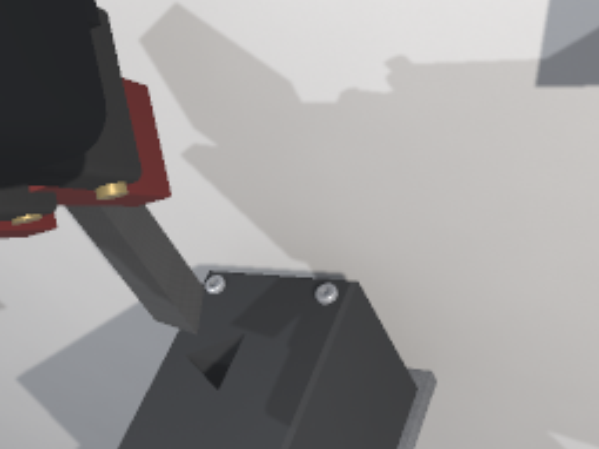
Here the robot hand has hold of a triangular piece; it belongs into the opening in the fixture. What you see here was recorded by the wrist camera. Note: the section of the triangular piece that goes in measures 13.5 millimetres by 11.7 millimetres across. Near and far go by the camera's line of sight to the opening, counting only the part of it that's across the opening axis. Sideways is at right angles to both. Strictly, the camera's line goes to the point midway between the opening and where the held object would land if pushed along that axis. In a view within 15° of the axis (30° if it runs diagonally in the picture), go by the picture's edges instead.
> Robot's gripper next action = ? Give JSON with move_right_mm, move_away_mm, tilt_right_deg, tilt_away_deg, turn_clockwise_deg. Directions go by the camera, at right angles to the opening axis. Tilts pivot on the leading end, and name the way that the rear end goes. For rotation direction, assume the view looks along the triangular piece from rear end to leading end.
{"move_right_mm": -0.7, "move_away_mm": -0.1, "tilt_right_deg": 0, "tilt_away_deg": 0, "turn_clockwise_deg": 20}
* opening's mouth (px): (215, 359)
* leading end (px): (185, 313)
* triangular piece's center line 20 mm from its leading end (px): (142, 257)
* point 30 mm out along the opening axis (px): (156, 280)
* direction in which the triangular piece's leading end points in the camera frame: [0.45, 0.66, 0.59]
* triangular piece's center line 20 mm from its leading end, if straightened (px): (142, 257)
